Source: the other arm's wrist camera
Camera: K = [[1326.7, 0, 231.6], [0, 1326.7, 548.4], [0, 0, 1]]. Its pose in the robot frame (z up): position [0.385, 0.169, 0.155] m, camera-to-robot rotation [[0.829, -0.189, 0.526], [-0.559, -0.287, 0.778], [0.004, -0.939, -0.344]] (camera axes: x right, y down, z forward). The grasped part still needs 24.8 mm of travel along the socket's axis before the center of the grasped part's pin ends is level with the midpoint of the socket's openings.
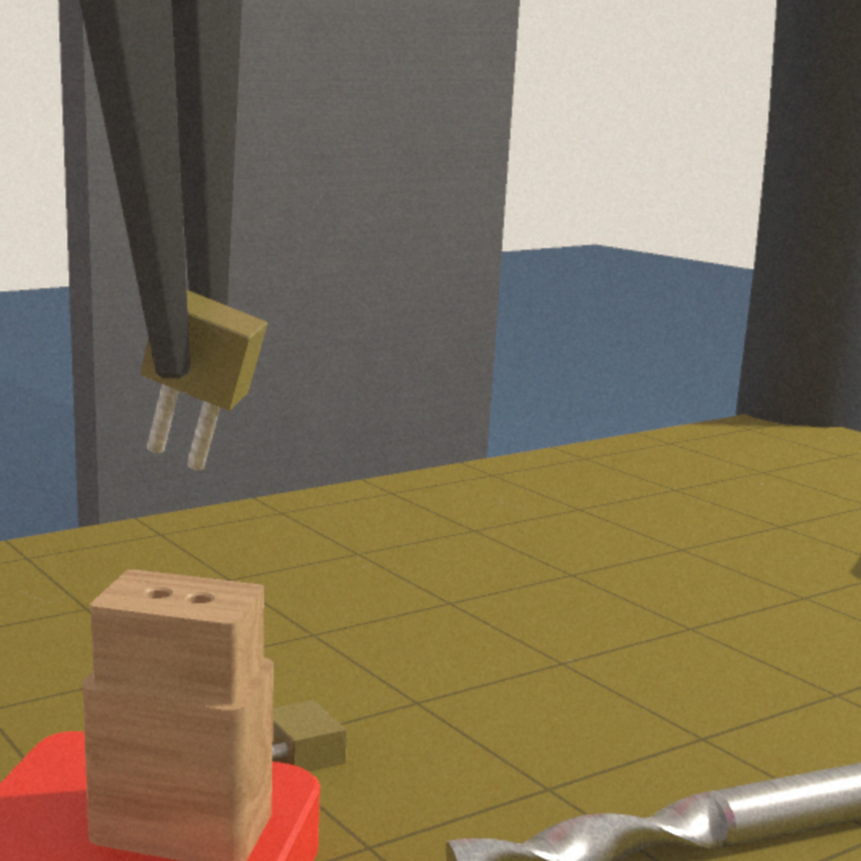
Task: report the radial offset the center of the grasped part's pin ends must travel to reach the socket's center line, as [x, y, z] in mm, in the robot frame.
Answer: [-2.2, -4.1, 0.0]
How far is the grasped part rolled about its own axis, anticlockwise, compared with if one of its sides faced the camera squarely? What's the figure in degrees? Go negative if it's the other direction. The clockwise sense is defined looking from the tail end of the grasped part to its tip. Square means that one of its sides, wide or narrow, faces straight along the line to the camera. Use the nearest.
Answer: -17
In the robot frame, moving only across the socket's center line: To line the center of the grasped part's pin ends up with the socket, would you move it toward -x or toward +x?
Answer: -x
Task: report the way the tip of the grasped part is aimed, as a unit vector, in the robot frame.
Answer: [-0.08, 0.31, -0.95]
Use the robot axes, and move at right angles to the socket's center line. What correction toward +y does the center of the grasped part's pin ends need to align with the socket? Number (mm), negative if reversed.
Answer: -4
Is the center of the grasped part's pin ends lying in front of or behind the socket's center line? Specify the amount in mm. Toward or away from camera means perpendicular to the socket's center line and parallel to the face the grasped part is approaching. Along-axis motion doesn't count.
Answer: 5 mm behind
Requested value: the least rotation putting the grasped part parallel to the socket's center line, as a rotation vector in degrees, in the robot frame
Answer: [-18, -5, 0]
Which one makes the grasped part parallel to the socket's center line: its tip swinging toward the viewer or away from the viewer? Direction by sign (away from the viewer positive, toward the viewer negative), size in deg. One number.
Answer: -13
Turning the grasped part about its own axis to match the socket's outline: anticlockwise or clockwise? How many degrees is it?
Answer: 2° anticlockwise
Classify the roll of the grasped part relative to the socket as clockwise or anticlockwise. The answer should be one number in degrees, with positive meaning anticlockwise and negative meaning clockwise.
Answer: -2
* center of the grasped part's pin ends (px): (175, 456)
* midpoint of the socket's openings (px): (178, 595)
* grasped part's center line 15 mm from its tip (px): (194, 382)
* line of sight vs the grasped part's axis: 61°
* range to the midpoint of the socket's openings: 24.1 cm
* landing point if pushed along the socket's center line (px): (176, 585)
